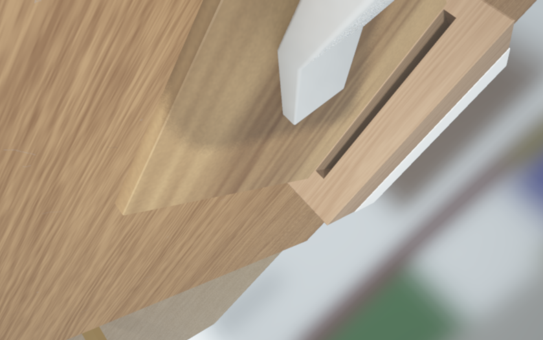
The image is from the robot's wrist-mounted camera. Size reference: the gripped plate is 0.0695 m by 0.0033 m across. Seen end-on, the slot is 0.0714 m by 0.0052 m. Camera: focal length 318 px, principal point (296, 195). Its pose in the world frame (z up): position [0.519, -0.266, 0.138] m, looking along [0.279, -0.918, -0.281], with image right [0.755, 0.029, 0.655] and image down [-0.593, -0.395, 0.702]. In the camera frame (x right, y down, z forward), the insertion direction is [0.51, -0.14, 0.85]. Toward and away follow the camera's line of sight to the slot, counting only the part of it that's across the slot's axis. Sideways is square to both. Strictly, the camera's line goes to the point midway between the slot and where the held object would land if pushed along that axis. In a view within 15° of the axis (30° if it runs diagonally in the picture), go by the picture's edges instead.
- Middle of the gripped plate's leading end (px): (363, 100)
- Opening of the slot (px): (375, 105)
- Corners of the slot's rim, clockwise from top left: (443, 9), (456, 17), (323, 179), (315, 170)
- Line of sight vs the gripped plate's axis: 20°
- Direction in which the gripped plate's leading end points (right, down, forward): [0.51, -0.14, 0.85]
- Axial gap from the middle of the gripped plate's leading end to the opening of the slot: 13 mm
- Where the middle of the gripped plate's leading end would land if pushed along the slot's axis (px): (375, 104)
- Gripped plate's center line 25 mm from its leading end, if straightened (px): (333, 90)
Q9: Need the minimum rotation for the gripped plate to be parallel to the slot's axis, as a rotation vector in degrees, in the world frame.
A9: [0, 0, 0]
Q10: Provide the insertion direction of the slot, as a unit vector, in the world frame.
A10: [0.71, -0.71, 0.00]
